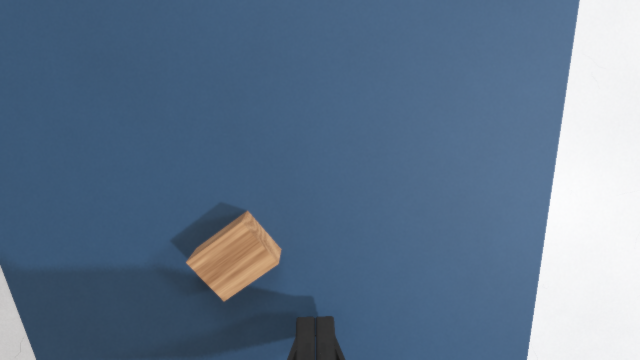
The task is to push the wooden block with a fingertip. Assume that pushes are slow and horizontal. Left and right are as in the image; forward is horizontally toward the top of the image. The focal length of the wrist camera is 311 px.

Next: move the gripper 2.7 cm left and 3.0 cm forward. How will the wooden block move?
It slides along with almost no turn.
